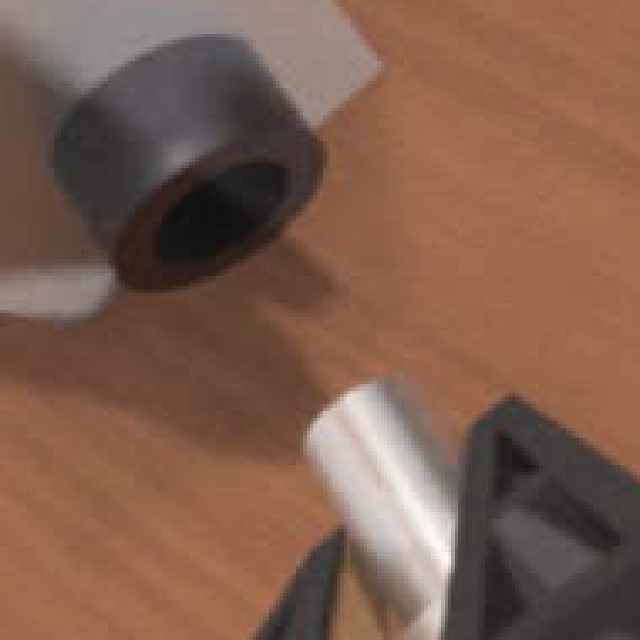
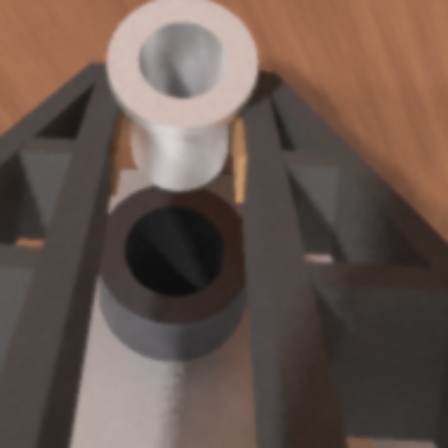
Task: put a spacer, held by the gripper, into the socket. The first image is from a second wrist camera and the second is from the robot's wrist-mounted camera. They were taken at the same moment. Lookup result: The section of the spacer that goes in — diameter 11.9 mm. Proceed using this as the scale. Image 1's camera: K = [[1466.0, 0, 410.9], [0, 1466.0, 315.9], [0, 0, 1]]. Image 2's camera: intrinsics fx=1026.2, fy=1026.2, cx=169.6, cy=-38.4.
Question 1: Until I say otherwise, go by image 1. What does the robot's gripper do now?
Swing the spacer's rear end 2.3° right and 10.1° away from the camera, pivoting on its tip. Move the spacer 1.2 mm towards the camera. Then push it straight in.
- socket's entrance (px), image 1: [221, 213]
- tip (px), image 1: [366, 421]
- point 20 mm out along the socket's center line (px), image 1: [340, 391]
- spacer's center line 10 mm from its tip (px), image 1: [423, 515]
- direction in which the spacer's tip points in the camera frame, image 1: [-0.48, -0.73, 0.49]
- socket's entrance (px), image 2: [174, 249]
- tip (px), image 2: [179, 145]
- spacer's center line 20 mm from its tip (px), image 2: [182, 66]
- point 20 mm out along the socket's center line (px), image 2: [178, 168]
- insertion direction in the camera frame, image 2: [-0.02, 0.71, 0.70]
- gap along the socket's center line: 23.2 mm
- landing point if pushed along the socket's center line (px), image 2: [174, 241]
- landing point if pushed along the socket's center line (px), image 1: [228, 216]
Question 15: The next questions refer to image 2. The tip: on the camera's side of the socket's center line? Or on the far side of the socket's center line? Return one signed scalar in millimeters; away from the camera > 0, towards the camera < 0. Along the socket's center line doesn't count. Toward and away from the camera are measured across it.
1.2
